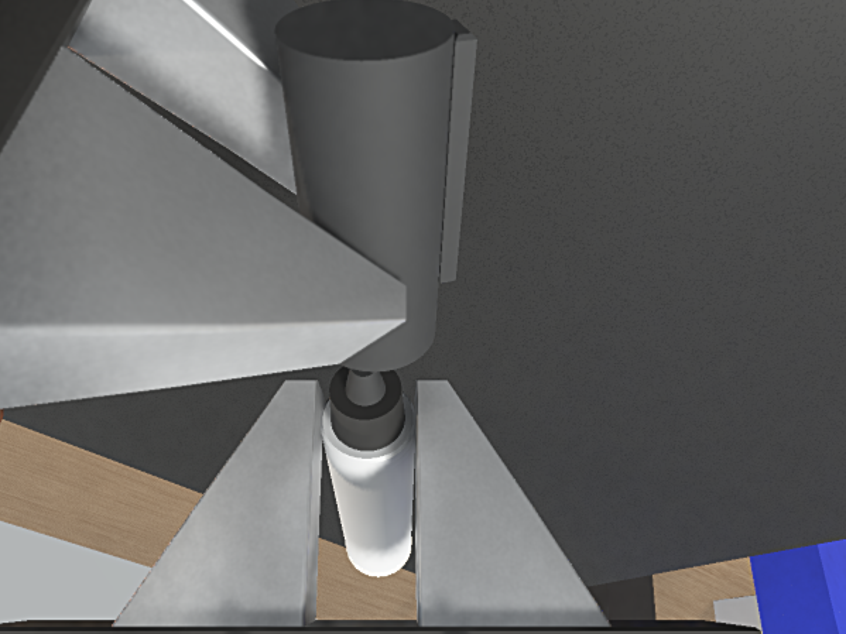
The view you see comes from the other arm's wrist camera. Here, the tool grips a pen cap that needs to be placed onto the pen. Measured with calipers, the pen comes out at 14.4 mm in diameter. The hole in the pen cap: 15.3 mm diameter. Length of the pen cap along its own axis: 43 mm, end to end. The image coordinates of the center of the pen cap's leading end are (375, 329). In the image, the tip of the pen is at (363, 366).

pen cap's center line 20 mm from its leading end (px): (371, 218)
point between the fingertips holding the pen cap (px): (376, 256)
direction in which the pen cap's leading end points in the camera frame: [0.00, 0.68, 0.74]
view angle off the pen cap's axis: 47 deg
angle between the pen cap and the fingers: 47 deg
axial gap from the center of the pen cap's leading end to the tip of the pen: 10 mm
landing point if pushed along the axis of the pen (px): (377, 366)
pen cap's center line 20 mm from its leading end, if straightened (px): (370, 233)
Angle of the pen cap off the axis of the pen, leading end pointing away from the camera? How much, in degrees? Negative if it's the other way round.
-9
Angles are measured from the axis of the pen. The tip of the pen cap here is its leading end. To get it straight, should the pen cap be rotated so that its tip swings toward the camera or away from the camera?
Away from the camera
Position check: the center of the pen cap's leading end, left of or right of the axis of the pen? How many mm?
right, 2 mm
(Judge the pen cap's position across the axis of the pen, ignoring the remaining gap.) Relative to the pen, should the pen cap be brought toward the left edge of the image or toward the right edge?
It should be brought toward the left edge.
